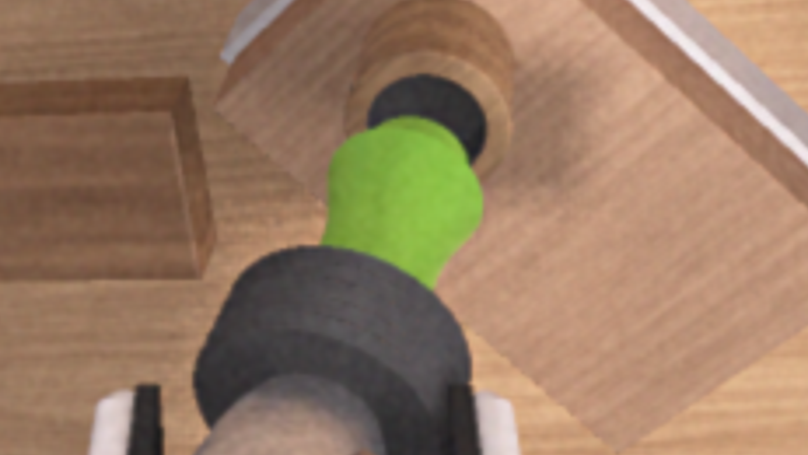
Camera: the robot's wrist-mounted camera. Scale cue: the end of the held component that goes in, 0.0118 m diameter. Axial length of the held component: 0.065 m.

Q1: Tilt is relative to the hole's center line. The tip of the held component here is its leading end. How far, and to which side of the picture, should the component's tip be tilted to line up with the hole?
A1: 7° to the left

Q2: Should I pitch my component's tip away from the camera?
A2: Yes.
